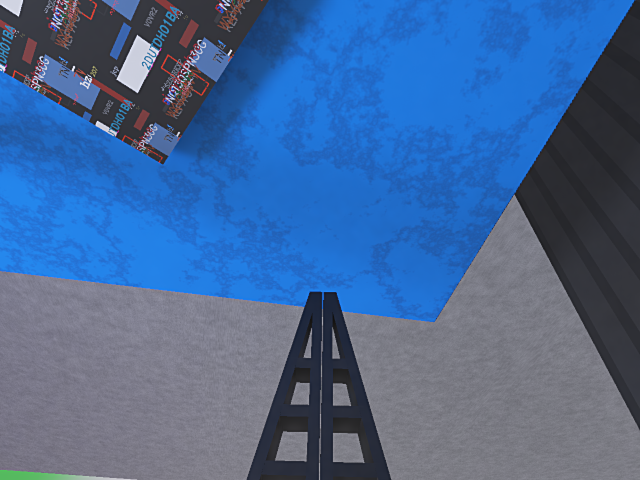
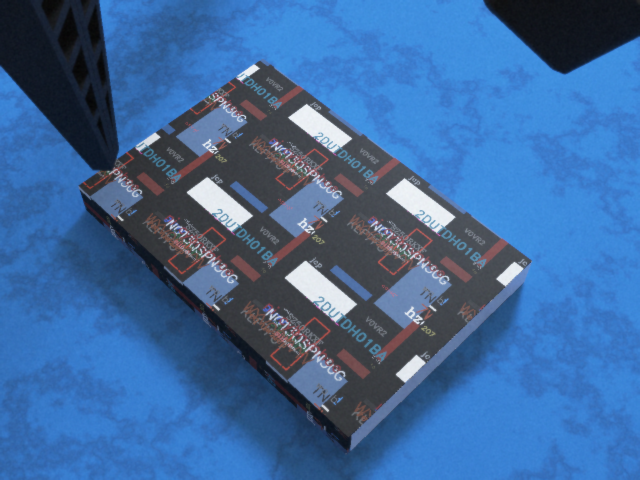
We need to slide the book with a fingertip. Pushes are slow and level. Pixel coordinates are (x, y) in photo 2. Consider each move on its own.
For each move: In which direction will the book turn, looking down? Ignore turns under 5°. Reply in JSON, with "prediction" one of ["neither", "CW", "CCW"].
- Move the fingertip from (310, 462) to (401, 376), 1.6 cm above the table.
{"prediction": "CCW"}
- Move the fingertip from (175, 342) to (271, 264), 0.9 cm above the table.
{"prediction": "neither"}
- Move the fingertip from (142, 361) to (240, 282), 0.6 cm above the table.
{"prediction": "neither"}
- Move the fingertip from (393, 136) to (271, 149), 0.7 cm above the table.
{"prediction": "CCW"}
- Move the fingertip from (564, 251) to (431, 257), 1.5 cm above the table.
{"prediction": "CW"}
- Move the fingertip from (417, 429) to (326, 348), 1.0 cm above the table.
{"prediction": "CW"}
